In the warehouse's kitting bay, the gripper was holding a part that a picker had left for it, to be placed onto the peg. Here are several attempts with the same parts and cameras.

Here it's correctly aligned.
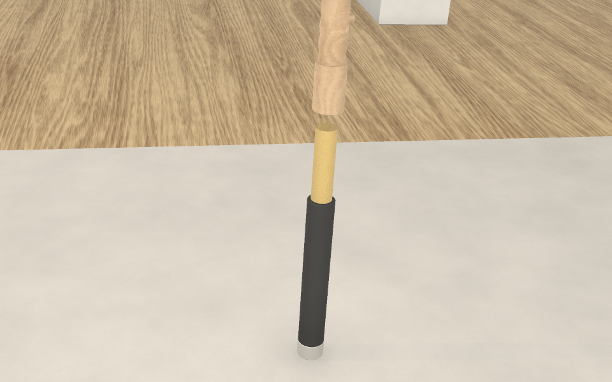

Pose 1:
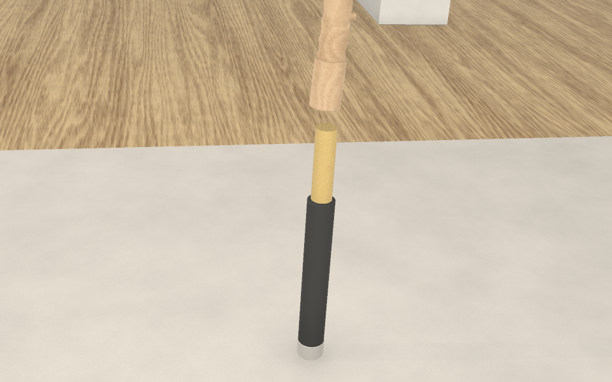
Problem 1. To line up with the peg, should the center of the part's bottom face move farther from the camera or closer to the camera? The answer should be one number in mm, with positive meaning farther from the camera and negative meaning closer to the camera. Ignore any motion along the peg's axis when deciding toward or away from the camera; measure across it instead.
-5.3

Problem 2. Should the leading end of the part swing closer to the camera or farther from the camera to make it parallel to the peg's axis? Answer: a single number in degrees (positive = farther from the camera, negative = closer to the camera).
3

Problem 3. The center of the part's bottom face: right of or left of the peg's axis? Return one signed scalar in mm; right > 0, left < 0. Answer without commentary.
-1.6

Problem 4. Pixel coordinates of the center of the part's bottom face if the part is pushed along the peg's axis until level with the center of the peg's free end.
x=323, y=122
